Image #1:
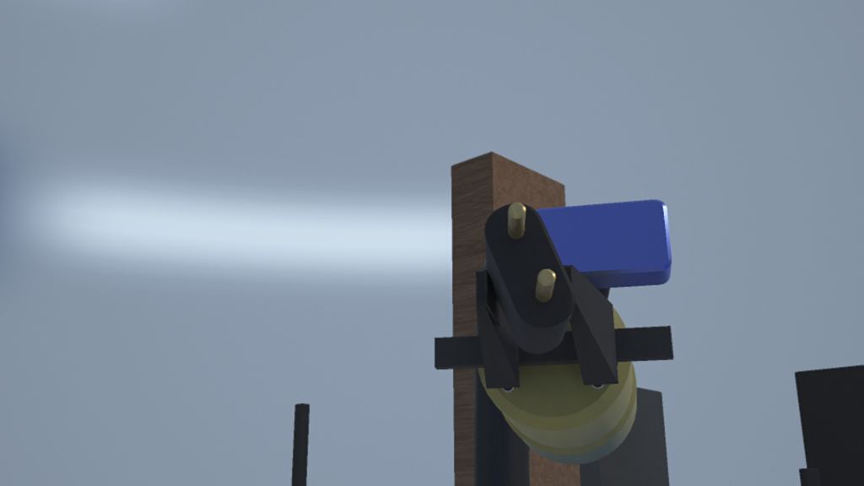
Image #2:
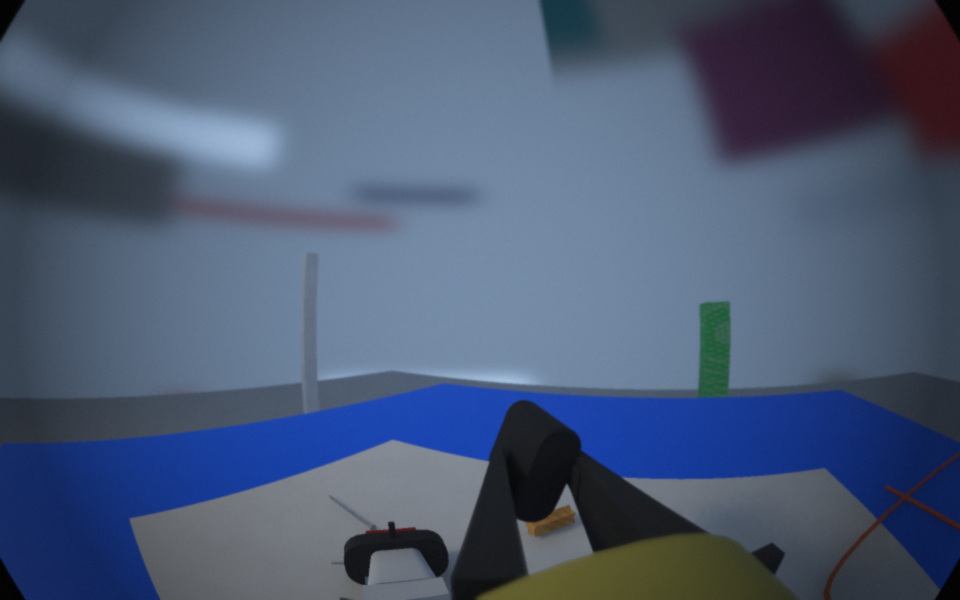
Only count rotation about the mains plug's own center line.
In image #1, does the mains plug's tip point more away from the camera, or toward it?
Toward

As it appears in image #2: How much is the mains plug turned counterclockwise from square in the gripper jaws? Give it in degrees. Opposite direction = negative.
-20

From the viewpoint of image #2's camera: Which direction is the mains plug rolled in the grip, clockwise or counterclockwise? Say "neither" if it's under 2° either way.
Clockwise
